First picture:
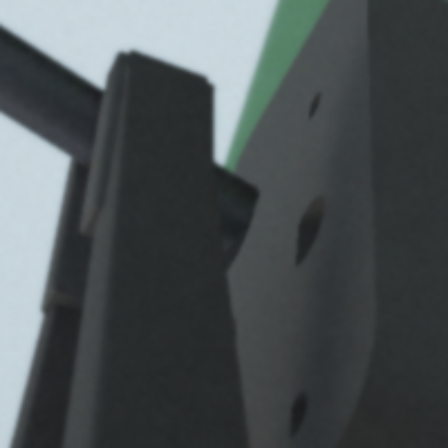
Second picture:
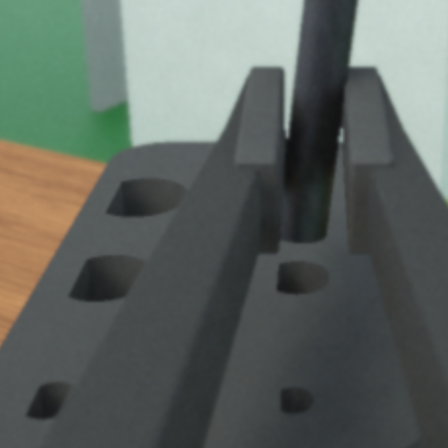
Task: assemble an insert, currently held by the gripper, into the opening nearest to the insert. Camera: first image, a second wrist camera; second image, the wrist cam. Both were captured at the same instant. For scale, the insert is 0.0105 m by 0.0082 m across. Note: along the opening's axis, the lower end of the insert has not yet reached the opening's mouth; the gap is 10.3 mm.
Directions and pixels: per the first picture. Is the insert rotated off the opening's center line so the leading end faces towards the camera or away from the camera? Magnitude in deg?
towards, 0.3°
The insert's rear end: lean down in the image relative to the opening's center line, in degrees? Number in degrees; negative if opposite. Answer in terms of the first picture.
-9.4
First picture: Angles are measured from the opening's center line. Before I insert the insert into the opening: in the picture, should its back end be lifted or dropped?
Dropped
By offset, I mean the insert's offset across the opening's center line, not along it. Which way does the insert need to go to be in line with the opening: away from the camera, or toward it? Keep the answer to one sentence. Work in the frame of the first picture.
It needs to go away from the camera.
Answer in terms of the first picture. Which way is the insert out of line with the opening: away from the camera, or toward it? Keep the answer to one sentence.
It is out of line toward the camera.
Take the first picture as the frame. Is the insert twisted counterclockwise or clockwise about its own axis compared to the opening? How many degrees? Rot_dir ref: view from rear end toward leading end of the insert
0.0°
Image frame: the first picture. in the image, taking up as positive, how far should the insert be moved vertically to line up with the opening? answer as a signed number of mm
+2.3 mm
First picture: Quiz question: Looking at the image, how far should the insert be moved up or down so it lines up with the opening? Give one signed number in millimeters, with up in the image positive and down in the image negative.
+2.3 mm
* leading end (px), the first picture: (239, 220)
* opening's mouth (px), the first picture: (306, 231)
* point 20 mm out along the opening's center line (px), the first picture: (180, 178)
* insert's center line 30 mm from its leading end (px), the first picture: (57, 105)
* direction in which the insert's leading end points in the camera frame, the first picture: [0.83, 0.54, 0.11]
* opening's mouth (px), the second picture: (297, 277)
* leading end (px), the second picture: (294, 230)
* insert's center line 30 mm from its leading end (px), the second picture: (317, 45)
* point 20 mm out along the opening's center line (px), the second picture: (296, 167)
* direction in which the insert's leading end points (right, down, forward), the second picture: [-0.12, 0.96, 0.25]
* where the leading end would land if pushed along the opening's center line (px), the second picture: (295, 287)
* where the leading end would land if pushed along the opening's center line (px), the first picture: (305, 247)
